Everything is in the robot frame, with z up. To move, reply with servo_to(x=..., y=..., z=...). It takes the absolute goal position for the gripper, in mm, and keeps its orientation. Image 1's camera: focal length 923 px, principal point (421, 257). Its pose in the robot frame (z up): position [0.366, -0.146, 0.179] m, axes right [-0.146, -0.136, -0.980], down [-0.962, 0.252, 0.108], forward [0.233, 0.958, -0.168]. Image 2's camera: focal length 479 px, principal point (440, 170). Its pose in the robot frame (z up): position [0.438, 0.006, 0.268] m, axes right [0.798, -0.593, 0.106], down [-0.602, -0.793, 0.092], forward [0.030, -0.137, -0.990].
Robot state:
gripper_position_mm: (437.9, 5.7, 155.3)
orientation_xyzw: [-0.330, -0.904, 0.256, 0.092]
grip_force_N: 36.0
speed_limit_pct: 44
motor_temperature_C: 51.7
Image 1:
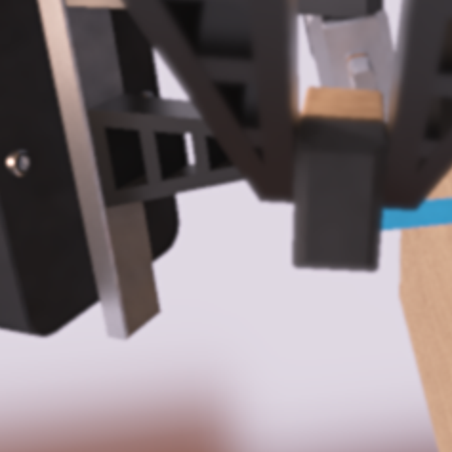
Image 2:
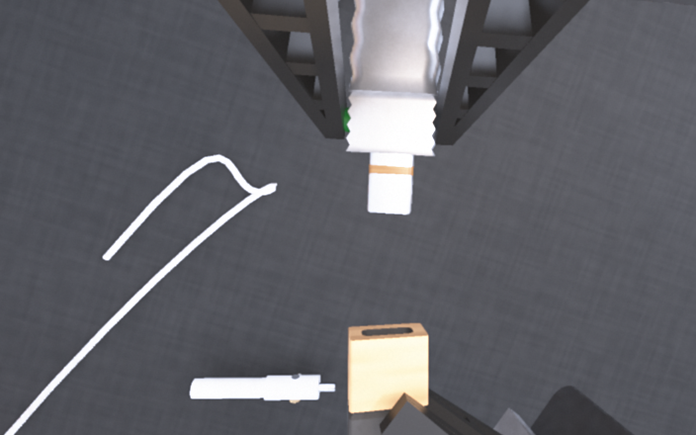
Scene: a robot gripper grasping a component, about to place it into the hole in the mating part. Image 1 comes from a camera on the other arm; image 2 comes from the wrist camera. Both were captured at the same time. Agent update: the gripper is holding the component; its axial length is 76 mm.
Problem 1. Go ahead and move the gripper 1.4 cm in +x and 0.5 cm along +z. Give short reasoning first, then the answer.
Now at (437.9, 5.7, 155.3)
Move by (14.0, 0.0, 5.0)
x: 437.9 + 14.0 = 451.9
y: 5.7 + 0.0 = 5.7
z: 155.3 + 5.0 = 160.3
So: servo_to(x=451.9, y=5.7, z=160.3)
